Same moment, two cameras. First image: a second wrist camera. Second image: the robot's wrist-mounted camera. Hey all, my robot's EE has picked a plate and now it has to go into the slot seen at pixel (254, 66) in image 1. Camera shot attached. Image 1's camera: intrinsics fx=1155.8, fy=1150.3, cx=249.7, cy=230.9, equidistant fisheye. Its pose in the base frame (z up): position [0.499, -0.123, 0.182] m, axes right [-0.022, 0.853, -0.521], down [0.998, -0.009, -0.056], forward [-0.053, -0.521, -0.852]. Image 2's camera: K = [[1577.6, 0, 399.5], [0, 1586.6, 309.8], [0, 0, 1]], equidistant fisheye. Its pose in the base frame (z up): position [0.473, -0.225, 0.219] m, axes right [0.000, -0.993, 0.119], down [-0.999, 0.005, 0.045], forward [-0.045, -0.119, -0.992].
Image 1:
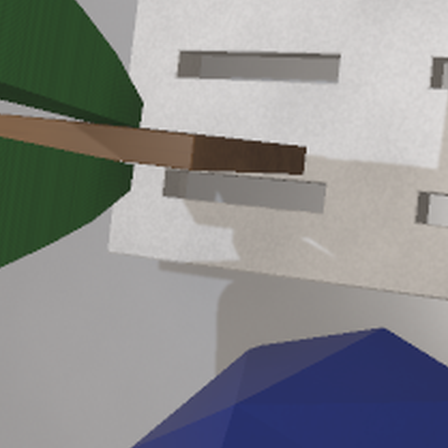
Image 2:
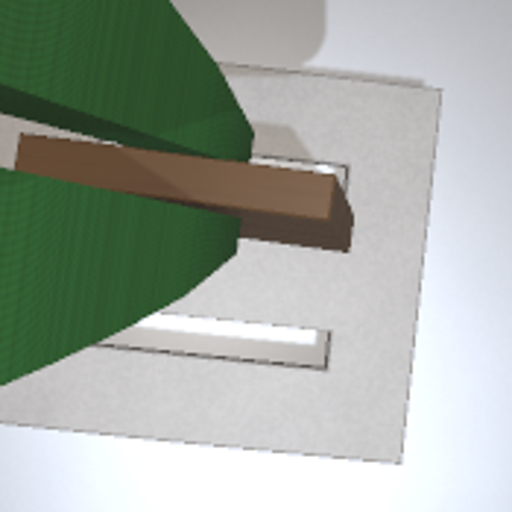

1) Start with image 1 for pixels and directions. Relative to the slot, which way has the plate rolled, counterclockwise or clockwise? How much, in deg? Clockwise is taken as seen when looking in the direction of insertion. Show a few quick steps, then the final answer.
Across its leading end, its midline runs from (213, 163) to (216, 136)
Matched to the slot, that would run from (214, 163) to (216, 136)
So it's rolled about 2° clockwise
Final answer: Clockwise, 2°

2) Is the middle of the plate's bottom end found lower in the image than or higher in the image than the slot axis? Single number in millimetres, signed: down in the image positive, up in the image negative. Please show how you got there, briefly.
Leading end at (215, 149), slot at (254, 66)
Gap along the axis ≈ 7.7 mm
Pushed straight in, it lands at (239, 155)
Its miss has a component of 89.7 px down in the image
Scale that way ≈ 5.82 px/mm
Offset = 89.7 / 5.82 = 15.4 mm
Final answer: 15.4

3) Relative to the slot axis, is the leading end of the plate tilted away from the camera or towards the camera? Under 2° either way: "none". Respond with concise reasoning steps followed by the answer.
If it were straight, the plate would be seen about 34° from end-on
It's seen about 25° from end-on
Its rear end leans 34 - 25 = 9° towards the camera, so its leading end points away from the camera
Final answer: Away

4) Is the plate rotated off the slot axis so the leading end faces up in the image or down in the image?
Up
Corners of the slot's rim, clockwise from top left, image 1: (179, 50), (339, 54), (336, 83), (175, 77)
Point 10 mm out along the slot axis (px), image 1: (222, 55)
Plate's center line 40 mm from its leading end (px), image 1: (88, 140)
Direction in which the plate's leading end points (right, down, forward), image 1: [0.40, -0.03, 0.92]
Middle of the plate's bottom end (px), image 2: (223, 217)
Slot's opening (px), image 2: (204, 338)
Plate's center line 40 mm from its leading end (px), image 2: (171, 175)
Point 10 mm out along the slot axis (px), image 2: (203, 343)
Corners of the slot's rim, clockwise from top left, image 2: (81, 305), (331, 332), (326, 369), (77, 343)
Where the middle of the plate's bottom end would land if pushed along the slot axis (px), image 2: (223, 217)

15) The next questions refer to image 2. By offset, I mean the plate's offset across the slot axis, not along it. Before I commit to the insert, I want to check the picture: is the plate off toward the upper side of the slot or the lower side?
It's off toward the upper side in the picture.
